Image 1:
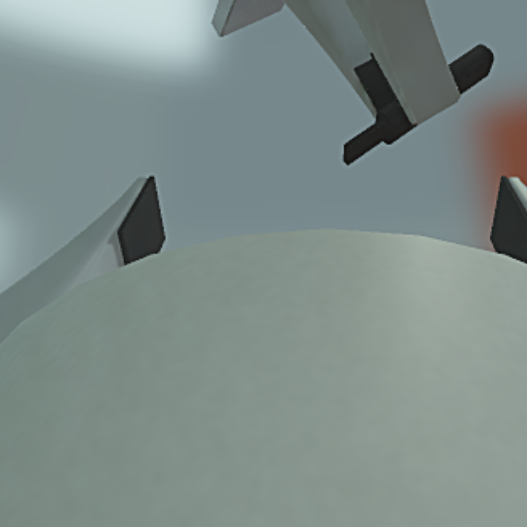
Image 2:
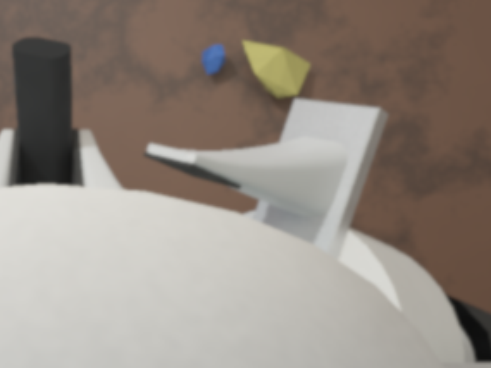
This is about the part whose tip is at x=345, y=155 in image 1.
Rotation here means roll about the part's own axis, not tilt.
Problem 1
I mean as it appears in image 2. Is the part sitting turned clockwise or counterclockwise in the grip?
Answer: Clockwise

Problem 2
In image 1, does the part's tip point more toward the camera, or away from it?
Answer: Toward

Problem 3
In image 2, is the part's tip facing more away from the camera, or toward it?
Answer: Away

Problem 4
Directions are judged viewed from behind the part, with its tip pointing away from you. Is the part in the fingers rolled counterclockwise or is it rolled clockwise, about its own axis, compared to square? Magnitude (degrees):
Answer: Clockwise, 31°
